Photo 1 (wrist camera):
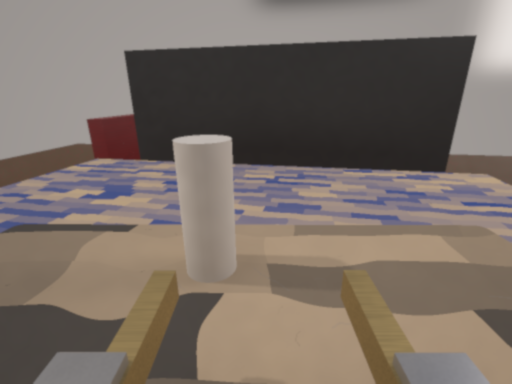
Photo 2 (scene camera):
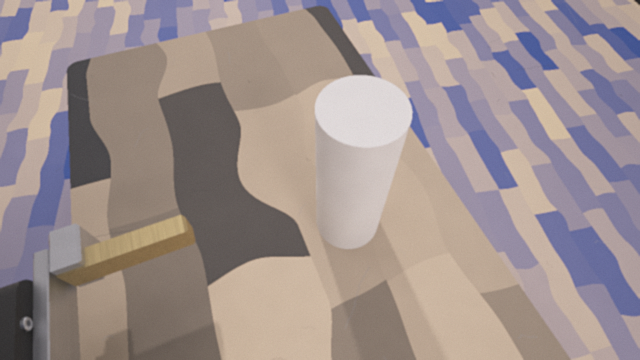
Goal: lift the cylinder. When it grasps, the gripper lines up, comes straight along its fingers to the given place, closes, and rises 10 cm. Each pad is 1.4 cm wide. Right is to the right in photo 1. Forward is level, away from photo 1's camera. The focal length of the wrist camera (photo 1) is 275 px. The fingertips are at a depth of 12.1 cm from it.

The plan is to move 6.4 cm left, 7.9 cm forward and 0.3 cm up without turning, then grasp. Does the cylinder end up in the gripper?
No

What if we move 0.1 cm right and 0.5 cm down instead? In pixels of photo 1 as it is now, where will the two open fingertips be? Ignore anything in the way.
[181, 291] and [341, 291]

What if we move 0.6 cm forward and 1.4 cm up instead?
[178, 248] and [340, 247]
